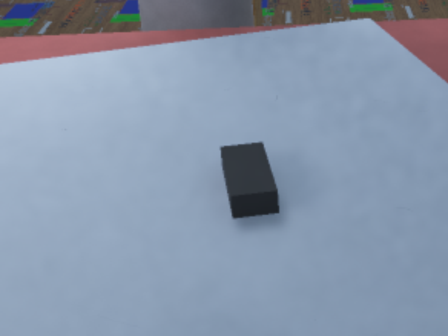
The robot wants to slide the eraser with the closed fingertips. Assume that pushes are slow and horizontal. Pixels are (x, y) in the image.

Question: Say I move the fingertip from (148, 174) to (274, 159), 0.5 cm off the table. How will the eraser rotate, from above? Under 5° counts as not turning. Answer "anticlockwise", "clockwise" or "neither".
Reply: clockwise
